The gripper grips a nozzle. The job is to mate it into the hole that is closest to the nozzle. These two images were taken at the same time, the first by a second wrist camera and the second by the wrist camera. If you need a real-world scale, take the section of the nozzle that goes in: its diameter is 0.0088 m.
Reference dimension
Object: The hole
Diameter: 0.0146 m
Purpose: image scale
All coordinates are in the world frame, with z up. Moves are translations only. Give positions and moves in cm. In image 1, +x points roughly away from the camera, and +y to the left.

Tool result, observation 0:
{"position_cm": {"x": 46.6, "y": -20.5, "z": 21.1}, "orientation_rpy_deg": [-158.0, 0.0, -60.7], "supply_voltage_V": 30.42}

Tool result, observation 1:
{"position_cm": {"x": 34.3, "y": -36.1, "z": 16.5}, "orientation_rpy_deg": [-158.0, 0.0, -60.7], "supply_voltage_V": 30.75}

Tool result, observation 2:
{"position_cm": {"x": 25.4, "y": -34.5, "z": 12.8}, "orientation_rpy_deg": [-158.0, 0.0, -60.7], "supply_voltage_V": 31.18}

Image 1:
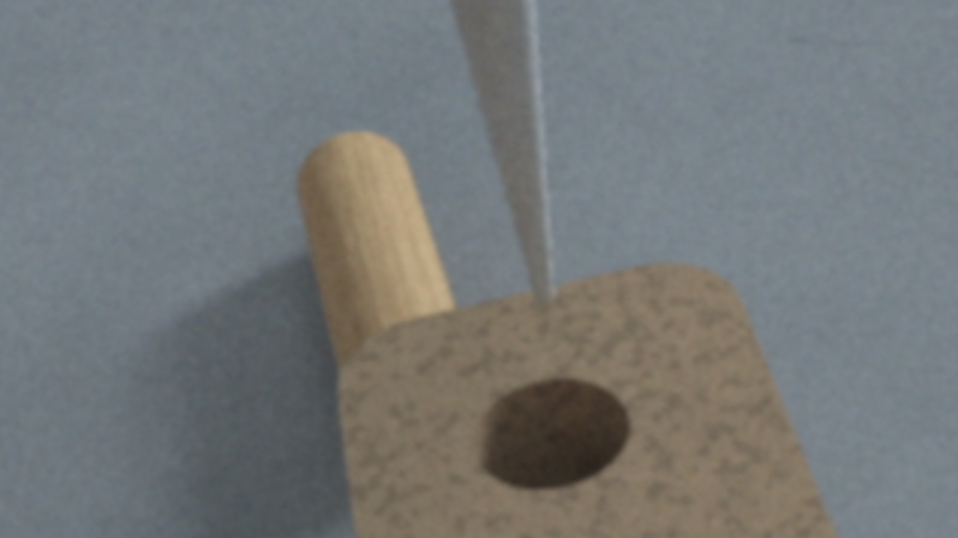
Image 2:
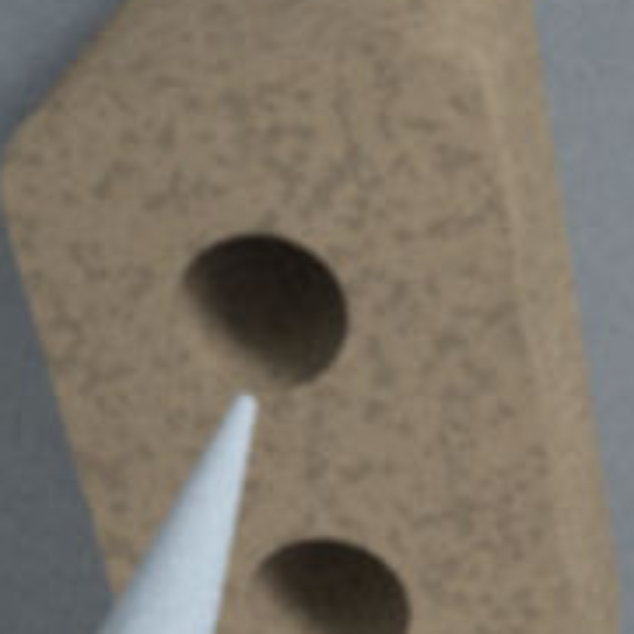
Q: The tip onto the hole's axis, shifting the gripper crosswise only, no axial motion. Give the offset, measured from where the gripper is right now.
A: {"x": 0.0, "y": 0.1, "z": 0.0}
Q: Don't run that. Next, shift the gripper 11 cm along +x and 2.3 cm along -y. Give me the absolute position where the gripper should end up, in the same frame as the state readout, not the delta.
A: {"x": 36.4, "y": -36.8, "z": 12.8}
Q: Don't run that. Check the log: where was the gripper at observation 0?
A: {"x": 46.6, "y": -20.5, "z": 21.1}
